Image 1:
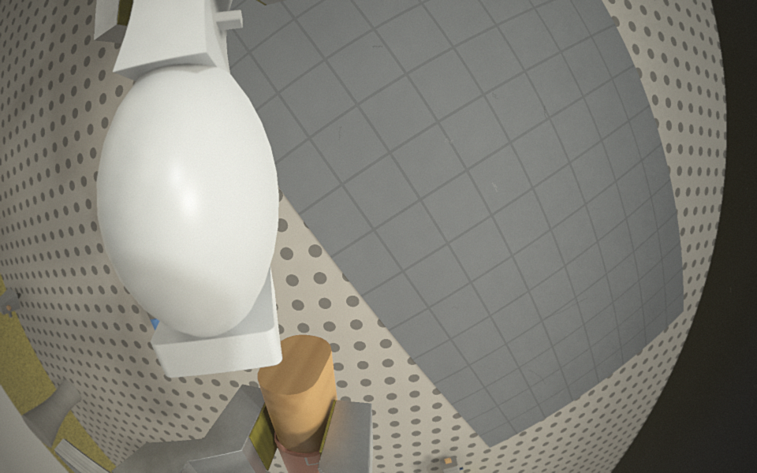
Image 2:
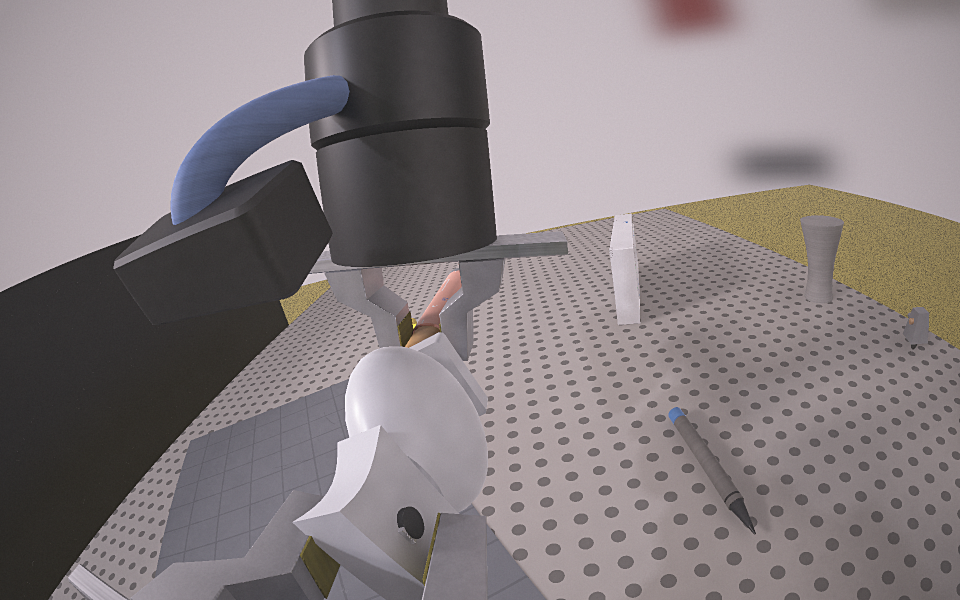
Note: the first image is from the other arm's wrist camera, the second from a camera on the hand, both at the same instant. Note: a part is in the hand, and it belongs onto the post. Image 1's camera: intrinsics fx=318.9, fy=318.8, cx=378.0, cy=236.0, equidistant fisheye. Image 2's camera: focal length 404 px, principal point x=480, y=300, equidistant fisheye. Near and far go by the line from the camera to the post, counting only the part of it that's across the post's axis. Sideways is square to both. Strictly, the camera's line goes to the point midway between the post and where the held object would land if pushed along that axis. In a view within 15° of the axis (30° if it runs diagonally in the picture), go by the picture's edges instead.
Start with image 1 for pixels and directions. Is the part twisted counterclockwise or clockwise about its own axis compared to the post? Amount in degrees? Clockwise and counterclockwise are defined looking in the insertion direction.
30 degrees counterclockwise
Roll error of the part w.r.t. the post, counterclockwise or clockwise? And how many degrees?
30 degrees counterclockwise
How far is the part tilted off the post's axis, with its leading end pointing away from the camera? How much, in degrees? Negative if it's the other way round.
-1
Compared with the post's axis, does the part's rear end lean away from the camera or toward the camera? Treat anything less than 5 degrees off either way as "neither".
neither
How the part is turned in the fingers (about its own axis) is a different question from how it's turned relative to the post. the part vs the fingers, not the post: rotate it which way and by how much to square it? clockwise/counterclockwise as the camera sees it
clockwise, 30°
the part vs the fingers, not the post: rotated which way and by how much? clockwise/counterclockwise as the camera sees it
counterclockwise, 30°
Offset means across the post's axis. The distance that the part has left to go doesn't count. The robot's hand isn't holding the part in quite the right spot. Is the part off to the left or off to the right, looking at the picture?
It's off to the left.
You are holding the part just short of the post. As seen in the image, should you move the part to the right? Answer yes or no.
Yes
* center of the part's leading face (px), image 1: x=226, y=327
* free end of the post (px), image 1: x=295, y=361
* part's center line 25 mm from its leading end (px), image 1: x=201, y=223
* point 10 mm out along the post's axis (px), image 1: x=289, y=330
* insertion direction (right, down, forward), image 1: [0.00, 0.94, 0.33]
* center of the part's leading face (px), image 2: x=438, y=379
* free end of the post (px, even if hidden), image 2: x=416, y=376
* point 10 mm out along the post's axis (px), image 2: x=409, y=389
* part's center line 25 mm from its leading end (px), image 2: x=424, y=420
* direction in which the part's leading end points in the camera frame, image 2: [0.09, -0.35, 0.93]
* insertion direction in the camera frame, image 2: [0.12, -0.35, 0.93]
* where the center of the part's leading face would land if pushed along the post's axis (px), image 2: x=445, y=362
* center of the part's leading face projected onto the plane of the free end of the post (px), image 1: x=239, y=369
